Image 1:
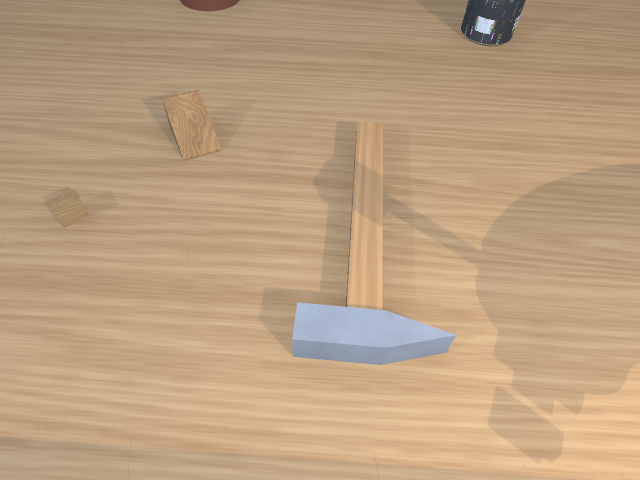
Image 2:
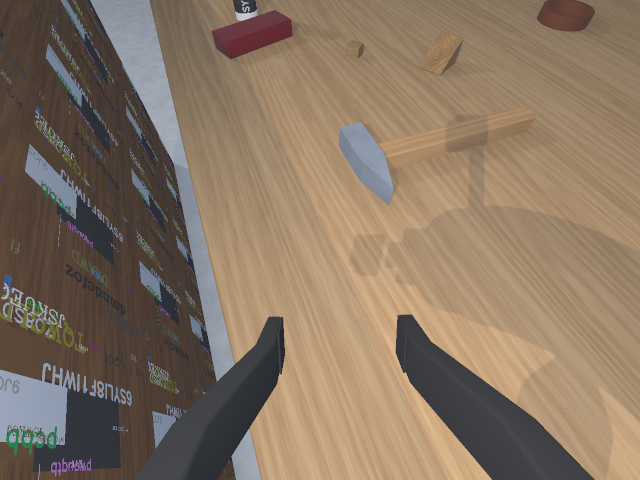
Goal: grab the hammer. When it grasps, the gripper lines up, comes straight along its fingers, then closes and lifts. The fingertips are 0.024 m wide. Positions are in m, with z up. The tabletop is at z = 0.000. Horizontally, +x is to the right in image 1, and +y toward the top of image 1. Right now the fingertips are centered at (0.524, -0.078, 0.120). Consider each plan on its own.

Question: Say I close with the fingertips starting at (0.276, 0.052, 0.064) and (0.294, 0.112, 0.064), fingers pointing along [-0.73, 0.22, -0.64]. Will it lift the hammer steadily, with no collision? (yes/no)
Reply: no

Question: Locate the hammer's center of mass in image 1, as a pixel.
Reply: (358, 318)

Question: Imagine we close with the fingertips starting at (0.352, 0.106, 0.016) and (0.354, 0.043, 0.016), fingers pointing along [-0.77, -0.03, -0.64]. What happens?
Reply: It swings in the fingers, since they grip too far from its center of mass.

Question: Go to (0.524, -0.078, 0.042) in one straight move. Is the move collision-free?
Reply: Yes.
